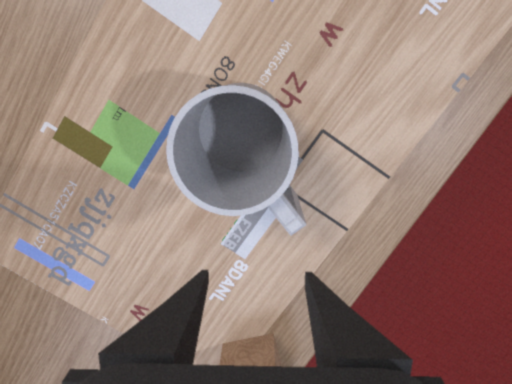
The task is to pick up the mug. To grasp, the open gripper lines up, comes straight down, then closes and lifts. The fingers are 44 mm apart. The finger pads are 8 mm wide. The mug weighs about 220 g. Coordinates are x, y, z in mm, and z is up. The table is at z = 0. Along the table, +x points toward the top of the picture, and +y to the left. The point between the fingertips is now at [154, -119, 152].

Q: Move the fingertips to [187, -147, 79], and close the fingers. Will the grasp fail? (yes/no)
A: no
